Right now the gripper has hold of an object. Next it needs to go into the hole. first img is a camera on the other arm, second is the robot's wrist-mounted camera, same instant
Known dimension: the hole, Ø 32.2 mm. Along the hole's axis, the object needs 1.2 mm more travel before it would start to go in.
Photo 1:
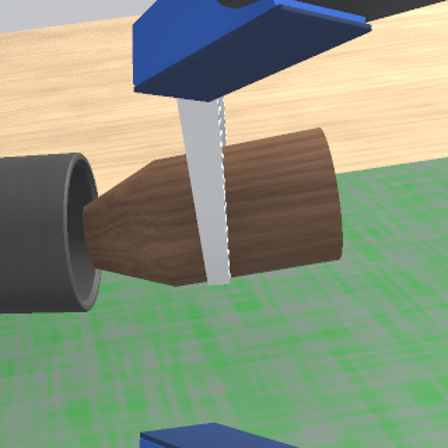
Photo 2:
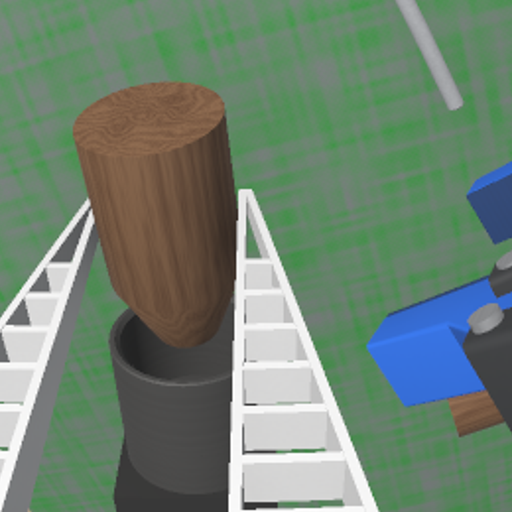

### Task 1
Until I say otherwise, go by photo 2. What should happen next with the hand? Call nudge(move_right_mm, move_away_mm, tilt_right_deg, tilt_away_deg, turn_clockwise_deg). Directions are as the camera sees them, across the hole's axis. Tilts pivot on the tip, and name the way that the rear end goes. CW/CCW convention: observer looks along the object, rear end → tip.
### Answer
nudge(-0.1, -1.2, 5, 6, 0)

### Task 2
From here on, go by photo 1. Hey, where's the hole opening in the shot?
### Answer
[86, 232]

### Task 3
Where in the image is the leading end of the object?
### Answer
[91, 237]

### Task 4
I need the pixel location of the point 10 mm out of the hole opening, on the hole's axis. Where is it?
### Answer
[128, 231]

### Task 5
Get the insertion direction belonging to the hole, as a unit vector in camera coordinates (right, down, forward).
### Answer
[-0.98, 0.03, 0.17]

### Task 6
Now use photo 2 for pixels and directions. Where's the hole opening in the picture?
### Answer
[188, 331]

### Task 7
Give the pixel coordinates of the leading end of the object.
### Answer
[188, 324]

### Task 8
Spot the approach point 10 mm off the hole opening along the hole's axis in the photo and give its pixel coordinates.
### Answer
[185, 296]

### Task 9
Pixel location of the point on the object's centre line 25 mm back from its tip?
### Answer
[171, 238]

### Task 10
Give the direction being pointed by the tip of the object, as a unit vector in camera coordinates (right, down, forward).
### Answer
[0.10, 0.82, 0.56]

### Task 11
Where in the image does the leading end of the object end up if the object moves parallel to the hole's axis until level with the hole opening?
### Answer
[188, 328]

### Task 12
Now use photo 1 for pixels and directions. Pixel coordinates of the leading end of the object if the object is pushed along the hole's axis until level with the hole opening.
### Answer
[86, 237]
